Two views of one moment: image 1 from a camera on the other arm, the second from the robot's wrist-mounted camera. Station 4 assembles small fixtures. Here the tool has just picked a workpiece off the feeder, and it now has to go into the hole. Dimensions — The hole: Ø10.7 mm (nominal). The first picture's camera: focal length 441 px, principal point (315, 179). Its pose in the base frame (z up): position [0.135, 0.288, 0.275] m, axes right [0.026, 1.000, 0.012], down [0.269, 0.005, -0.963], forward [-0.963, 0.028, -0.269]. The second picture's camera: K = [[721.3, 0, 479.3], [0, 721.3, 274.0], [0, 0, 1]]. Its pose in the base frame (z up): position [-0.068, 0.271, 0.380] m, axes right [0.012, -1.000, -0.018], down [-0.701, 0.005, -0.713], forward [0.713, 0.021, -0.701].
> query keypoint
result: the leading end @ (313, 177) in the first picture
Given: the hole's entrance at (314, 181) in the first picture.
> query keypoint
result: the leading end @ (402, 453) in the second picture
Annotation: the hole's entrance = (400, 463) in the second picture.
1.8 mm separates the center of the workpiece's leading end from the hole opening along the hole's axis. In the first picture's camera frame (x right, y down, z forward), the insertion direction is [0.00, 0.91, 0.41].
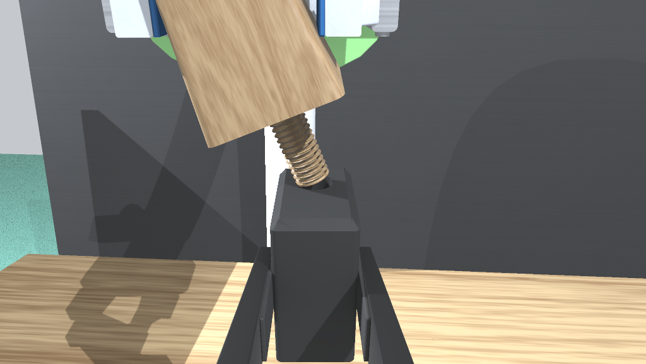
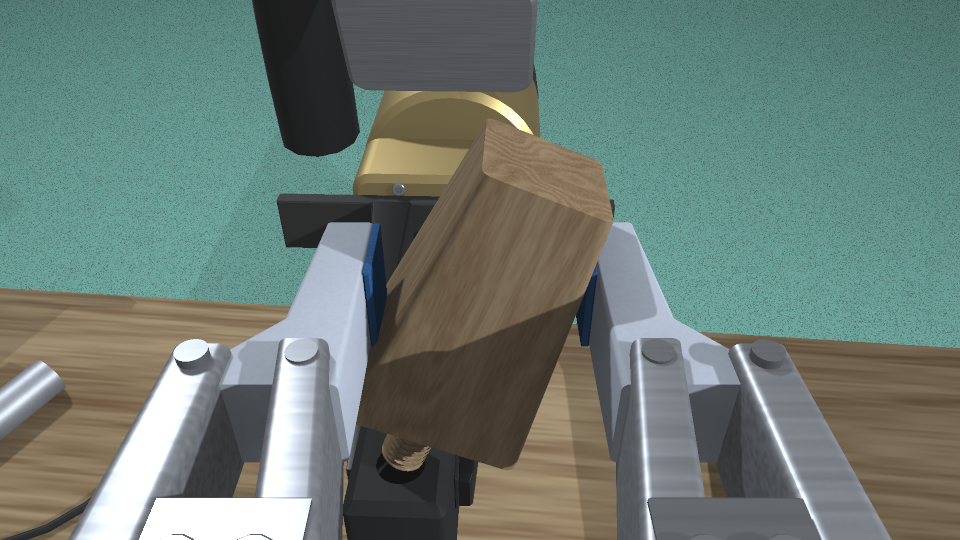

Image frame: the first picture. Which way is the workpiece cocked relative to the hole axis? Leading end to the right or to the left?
Right
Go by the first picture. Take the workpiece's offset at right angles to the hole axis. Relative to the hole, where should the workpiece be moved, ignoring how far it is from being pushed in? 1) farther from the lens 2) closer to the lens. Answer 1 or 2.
1
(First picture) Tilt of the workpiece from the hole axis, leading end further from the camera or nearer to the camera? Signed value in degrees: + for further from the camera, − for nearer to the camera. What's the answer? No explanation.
1
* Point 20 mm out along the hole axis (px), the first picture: (314, 112)
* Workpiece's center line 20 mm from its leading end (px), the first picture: (284, 112)
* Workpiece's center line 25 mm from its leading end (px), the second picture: (442, 375)
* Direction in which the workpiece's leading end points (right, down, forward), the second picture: [-0.37, 0.76, 0.54]
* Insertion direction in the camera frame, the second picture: [0.00, 0.81, 0.59]
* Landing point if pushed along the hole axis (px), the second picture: (403, 459)
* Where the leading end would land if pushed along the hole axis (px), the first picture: (313, 183)
